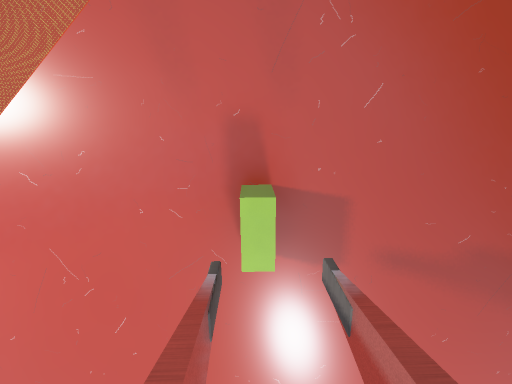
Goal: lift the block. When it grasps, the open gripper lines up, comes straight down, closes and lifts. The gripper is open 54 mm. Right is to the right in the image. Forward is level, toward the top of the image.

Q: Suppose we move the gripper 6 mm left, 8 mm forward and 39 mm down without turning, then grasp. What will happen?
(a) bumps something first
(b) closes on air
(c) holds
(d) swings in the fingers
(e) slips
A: c

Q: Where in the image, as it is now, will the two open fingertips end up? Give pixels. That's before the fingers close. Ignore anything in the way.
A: [219, 229] and [298, 227]

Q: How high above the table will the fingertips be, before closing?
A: 30 mm
